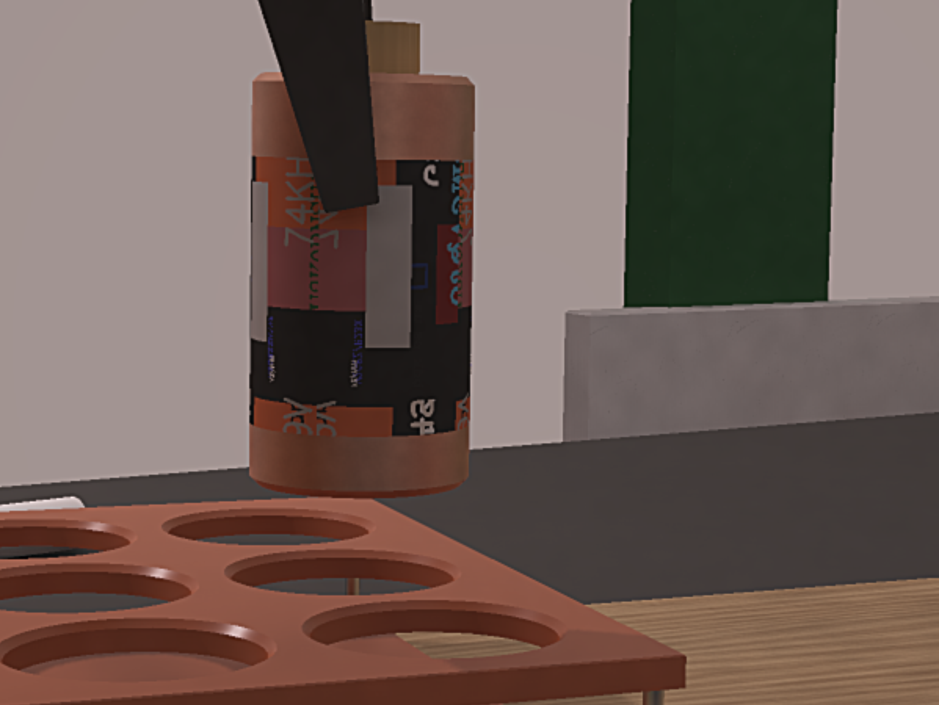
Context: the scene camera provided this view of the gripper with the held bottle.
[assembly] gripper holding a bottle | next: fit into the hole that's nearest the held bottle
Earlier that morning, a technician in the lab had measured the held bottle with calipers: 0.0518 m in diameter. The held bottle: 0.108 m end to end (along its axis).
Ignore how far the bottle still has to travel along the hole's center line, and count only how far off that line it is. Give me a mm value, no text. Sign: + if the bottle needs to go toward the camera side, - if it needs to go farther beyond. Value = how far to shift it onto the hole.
-8.8
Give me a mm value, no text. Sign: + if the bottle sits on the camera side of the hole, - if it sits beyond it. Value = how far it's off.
8.8
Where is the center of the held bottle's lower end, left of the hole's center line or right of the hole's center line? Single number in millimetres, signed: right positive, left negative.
-18.7
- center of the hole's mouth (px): (435, 627)
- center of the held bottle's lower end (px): (358, 482)
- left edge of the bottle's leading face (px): (257, 481)
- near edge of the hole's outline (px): (436, 656)
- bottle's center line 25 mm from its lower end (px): (360, 377)
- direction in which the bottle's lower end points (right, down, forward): [-0.02, 1.00, 0.09]
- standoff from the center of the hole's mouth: 36.7 mm
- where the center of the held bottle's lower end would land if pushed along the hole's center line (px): (357, 635)
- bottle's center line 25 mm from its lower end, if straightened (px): (360, 377)
